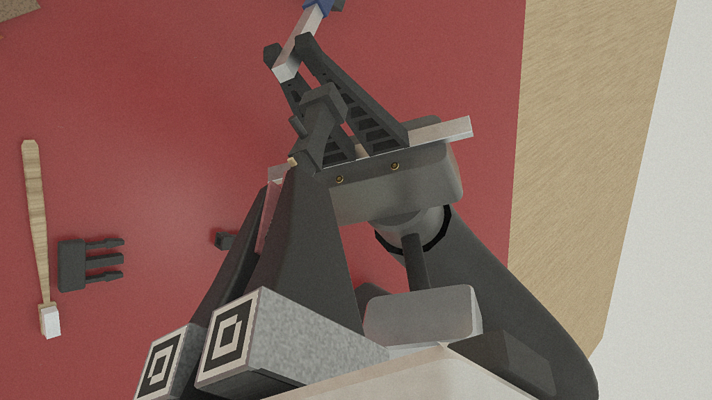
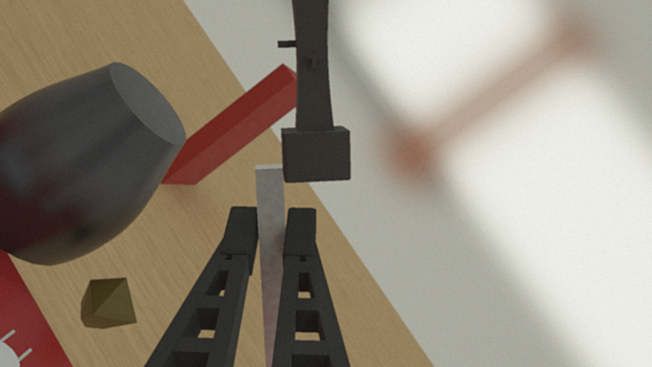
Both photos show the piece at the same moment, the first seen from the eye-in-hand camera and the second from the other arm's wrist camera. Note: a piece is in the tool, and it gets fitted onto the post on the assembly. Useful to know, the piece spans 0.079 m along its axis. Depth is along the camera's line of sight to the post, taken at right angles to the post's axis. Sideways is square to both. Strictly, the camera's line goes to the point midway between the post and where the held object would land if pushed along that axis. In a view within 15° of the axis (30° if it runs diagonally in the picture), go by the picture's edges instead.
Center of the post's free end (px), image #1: (282, 73)
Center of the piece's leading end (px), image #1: (326, 101)
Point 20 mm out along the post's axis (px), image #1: (269, 99)
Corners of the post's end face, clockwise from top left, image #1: (271, 69), (285, 62), (294, 77), (280, 83)
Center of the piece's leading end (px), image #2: (315, 176)
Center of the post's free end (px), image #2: (269, 166)
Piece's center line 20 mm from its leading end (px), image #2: (312, 82)
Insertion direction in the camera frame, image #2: [0.03, 0.98, 0.20]
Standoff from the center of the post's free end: 0.2 mm
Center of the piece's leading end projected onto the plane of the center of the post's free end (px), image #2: (315, 177)
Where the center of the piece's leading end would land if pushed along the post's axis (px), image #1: (326, 100)
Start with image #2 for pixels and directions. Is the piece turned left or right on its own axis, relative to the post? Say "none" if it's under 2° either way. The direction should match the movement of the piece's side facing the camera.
none
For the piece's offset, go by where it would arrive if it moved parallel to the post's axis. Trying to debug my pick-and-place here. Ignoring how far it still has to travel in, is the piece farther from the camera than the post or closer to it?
Closer
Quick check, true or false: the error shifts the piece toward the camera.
True
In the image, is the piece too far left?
No
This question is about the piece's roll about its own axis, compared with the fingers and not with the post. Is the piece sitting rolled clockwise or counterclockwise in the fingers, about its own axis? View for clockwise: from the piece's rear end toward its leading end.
Clockwise
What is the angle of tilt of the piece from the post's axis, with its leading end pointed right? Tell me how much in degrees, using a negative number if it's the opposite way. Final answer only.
0
